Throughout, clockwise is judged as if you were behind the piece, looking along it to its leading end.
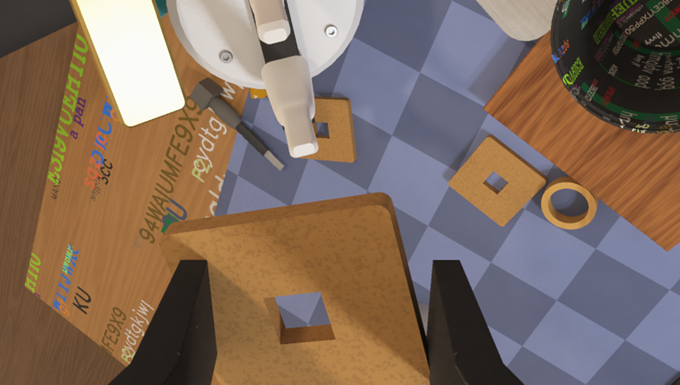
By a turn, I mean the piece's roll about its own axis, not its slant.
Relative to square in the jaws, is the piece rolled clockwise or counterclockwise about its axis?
counterclockwise
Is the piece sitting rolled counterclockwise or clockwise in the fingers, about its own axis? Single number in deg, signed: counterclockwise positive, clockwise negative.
15
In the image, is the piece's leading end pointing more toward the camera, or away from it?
away
